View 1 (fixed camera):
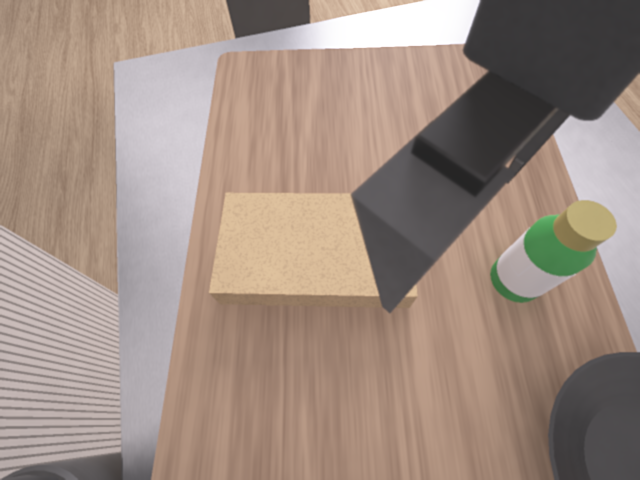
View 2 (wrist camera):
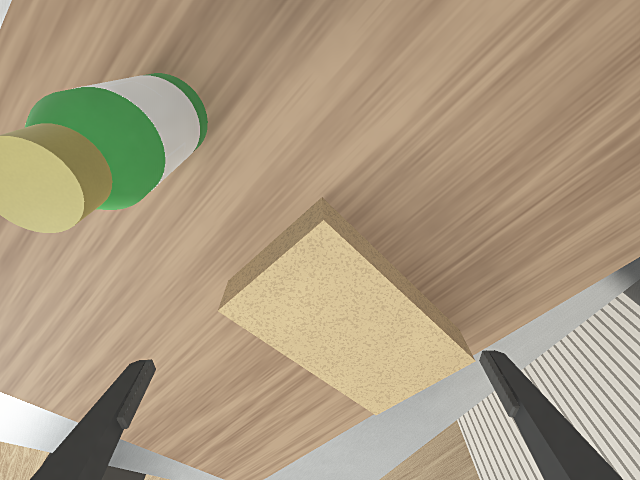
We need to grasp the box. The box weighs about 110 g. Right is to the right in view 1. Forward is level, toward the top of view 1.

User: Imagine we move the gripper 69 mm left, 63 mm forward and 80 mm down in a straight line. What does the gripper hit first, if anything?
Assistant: Nothing
